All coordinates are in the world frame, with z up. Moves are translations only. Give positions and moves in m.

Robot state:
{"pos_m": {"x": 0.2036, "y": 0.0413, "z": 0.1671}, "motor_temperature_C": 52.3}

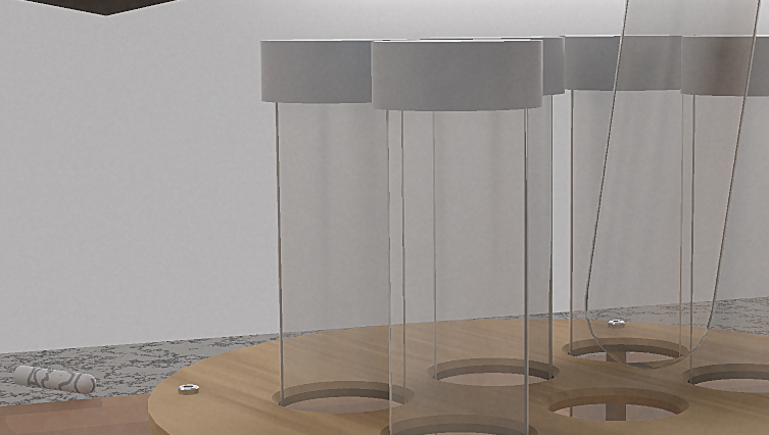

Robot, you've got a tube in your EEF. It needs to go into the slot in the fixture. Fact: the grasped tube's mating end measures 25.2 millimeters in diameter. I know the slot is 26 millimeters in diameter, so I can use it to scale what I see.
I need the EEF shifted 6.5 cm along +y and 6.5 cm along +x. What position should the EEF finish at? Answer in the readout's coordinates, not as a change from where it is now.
{"x": 0.2686, "y": 0.1063, "z": 0.1671}

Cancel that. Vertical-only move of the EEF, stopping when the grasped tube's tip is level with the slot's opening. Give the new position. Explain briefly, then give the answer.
Now at {"x": 0.2036, "y": 0.0413, "z": 0.1671}
Move by {"x": 0.0000, "y": 0.0000, "z": -0.0068}
x: 0.2036 + 0.0000 = 0.2036
y: 0.0413 + 0.0000 = 0.0413
z: 0.1671 - 0.0068 = 0.1603
Answer: {"x": 0.2036, "y": 0.0413, "z": 0.1603}
